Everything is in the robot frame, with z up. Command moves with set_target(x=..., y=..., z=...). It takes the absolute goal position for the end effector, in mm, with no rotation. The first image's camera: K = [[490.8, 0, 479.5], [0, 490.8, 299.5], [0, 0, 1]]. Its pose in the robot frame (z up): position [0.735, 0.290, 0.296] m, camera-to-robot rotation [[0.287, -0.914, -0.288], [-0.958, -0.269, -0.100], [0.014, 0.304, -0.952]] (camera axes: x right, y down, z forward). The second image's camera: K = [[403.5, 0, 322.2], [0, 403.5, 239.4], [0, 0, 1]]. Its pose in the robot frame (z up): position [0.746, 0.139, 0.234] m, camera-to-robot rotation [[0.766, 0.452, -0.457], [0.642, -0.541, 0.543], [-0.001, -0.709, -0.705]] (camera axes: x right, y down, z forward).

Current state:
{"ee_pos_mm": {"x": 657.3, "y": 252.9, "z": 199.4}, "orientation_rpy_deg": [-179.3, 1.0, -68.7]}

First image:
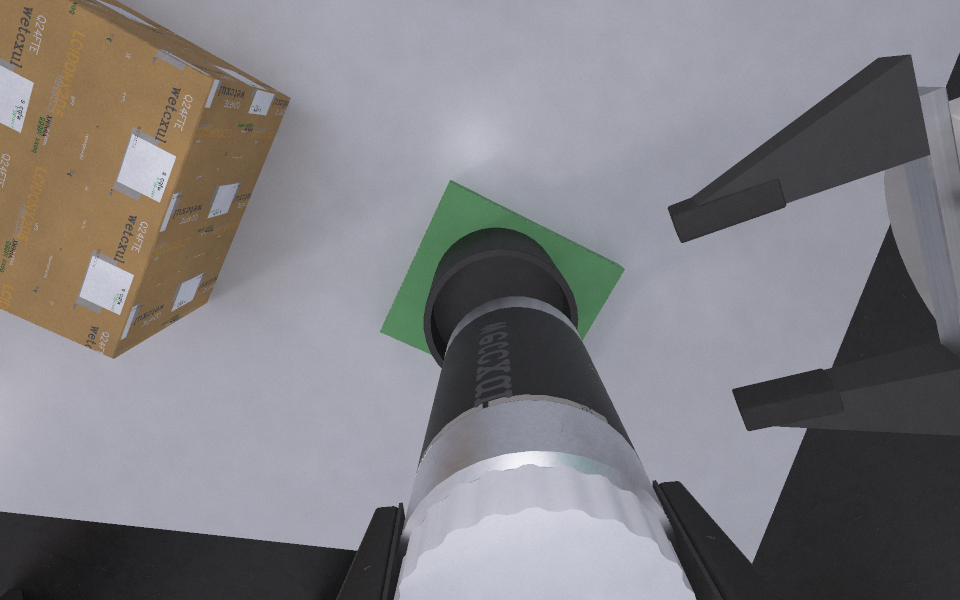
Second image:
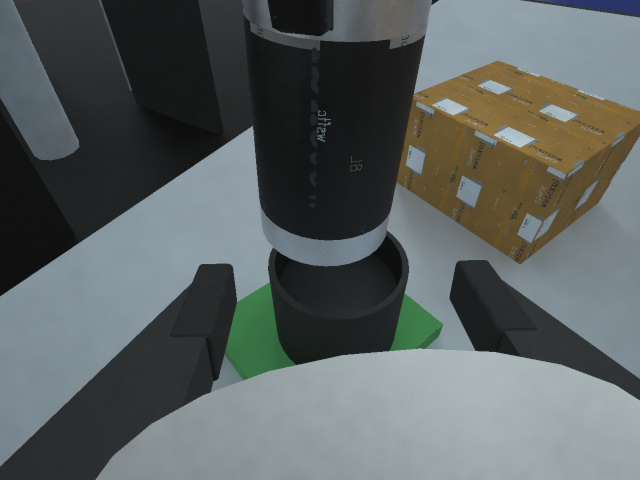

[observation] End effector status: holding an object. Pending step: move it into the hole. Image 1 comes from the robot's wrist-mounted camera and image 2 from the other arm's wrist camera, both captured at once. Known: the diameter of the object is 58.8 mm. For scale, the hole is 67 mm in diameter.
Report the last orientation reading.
[-179.3, 1.0, -68.7]

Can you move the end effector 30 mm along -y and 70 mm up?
set_target(x=657.3, y=222.9, z=269.4)
